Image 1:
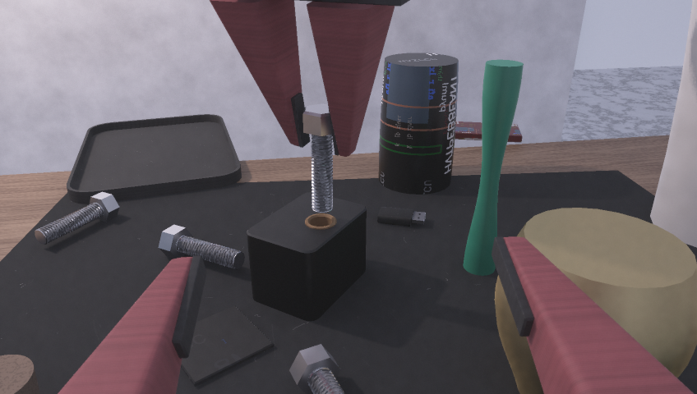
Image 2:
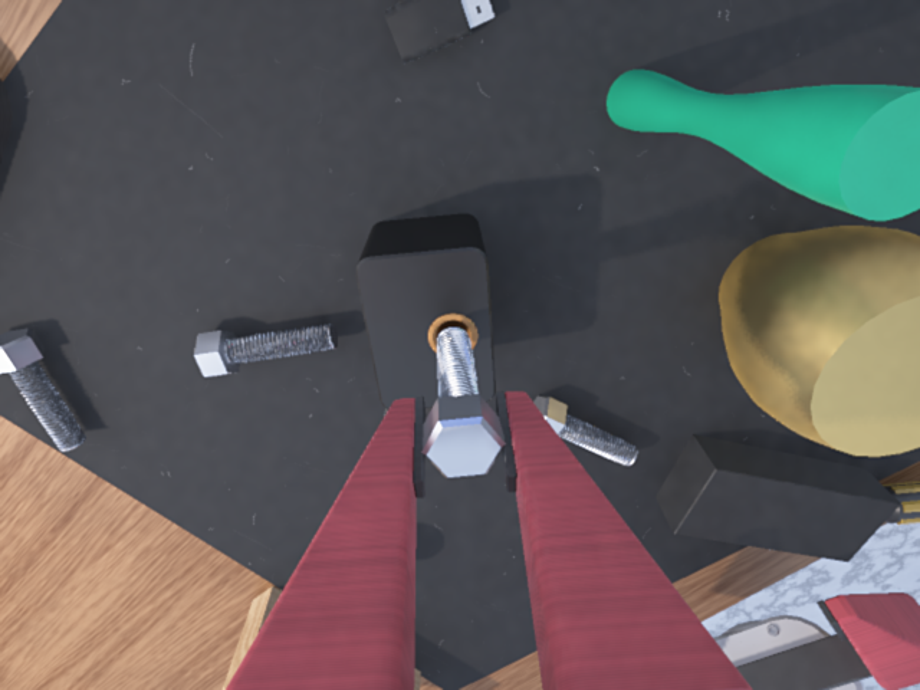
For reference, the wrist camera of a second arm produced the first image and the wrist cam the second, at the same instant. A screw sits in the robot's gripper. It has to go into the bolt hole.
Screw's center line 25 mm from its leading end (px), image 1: [322, 168]
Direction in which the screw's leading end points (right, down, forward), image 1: [-0.02, 0.90, 0.44]
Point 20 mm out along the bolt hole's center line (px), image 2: [454, 365]
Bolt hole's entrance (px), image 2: [453, 337]
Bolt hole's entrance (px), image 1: [320, 220]
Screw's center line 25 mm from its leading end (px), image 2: [457, 380]
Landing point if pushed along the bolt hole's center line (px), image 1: [322, 219]
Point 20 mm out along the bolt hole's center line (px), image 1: [319, 188]
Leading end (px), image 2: [453, 341]
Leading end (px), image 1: [322, 208]

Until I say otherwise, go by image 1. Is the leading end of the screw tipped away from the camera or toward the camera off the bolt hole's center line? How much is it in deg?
1 deg away
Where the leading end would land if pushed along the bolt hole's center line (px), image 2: [453, 332]

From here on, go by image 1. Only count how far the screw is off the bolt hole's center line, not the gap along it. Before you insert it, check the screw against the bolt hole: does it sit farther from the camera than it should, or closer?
Farther

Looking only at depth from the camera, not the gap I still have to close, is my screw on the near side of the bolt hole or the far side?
It's on the far side.

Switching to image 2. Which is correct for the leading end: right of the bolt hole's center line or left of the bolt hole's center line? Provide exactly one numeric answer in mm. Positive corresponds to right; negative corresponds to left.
0.1

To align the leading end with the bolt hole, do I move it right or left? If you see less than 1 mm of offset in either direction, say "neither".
neither
